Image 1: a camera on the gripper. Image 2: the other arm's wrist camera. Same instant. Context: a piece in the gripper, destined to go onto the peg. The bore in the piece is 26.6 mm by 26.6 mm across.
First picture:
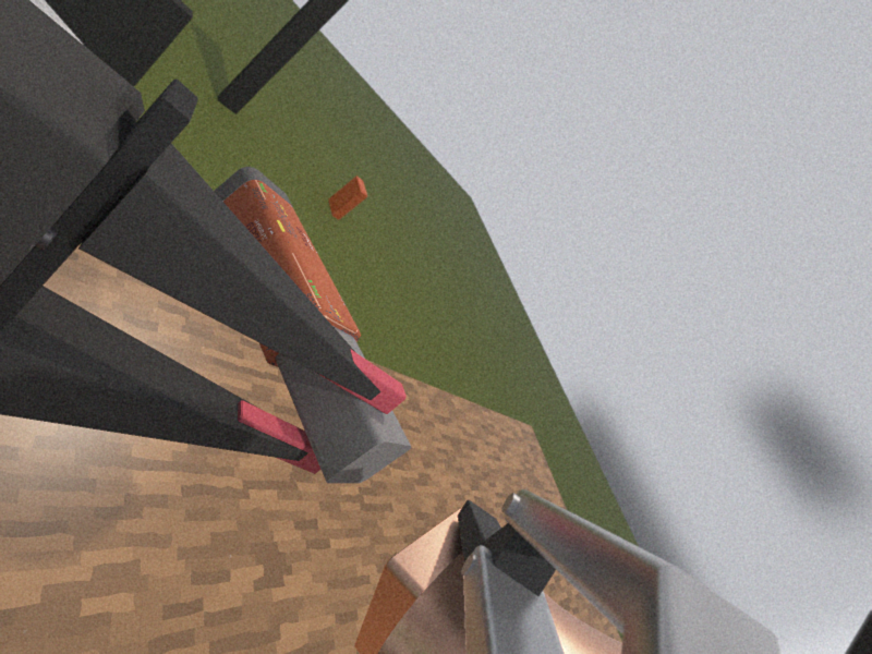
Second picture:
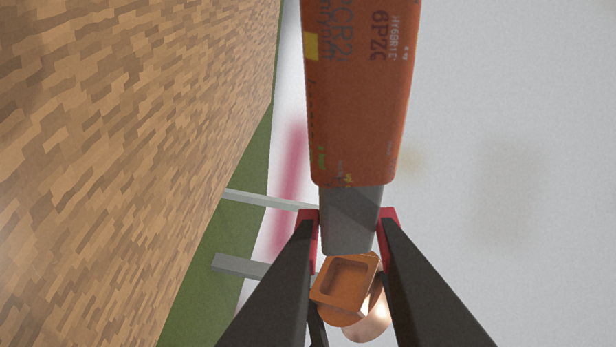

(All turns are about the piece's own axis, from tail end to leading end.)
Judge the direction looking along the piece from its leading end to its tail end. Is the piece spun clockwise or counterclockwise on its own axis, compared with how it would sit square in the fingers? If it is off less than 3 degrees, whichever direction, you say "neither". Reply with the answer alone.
Clockwise
